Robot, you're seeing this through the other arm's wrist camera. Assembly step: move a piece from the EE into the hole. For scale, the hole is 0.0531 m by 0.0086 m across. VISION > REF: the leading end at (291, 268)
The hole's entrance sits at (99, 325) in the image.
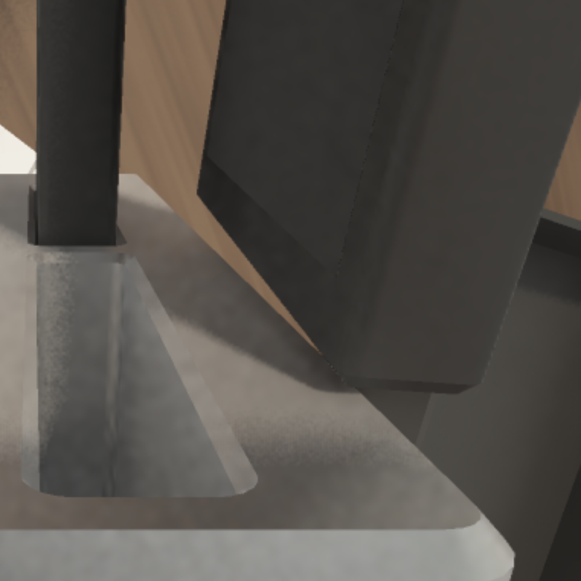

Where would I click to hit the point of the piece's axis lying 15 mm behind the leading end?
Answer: (337, 54)
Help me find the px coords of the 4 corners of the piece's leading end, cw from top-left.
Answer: (203, 203), (262, 207), (460, 394), (347, 387)
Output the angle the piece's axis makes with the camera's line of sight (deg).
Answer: 77°
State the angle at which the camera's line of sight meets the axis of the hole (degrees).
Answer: 75°
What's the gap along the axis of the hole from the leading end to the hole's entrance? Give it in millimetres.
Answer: 2 mm
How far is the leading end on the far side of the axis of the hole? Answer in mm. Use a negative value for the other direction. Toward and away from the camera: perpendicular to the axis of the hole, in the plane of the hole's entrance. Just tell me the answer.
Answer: +13
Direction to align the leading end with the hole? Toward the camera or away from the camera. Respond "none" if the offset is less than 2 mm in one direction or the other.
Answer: toward
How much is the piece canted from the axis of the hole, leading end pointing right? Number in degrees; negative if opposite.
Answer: -4
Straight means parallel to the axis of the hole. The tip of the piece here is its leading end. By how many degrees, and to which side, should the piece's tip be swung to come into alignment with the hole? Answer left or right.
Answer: 4 degrees, right
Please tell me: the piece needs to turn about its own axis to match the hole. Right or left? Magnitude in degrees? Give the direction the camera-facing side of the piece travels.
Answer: right, 1°
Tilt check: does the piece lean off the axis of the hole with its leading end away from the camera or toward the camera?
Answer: away
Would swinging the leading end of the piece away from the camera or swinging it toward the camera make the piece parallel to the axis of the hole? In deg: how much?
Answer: toward, 3°
